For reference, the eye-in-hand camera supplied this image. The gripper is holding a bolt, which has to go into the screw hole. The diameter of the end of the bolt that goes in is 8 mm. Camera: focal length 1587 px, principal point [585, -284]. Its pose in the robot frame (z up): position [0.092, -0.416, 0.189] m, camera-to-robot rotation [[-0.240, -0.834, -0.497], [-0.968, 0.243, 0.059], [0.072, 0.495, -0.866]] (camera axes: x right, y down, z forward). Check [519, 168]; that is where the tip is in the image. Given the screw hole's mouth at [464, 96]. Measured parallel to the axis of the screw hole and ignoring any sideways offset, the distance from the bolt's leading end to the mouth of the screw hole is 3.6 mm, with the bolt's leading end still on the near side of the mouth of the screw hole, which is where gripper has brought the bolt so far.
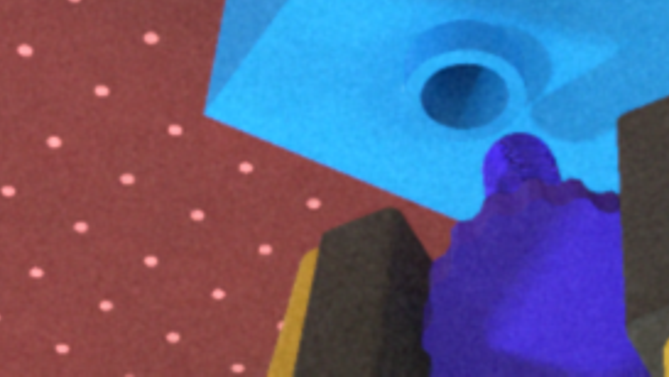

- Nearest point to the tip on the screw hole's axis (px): [464, 121]
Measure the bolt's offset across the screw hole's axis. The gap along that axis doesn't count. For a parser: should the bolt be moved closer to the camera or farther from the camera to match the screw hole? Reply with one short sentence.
It should be moved closer to the camera.
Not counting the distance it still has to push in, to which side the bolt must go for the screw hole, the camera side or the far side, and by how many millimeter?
To the camera side, 7.0 mm.
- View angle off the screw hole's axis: 43°
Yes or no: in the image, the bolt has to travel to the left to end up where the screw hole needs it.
Yes
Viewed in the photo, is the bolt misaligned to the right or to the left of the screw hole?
Right
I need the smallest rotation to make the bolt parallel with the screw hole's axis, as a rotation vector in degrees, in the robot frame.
[-10, -32, 0]
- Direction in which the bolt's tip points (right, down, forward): [-0.09, 0.07, 0.99]
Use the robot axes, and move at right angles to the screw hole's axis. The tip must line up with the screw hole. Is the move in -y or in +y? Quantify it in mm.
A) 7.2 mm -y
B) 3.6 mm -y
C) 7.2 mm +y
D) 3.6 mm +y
D
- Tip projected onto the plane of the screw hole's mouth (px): [517, 143]
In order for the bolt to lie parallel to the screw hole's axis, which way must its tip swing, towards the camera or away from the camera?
Towards
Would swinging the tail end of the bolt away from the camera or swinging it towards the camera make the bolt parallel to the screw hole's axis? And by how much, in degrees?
34° away
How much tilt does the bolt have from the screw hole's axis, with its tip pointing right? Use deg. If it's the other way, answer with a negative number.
-2
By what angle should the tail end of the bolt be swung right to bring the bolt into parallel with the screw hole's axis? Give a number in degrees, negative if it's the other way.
-2
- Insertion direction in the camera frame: [-0.07, -0.50, 0.87]
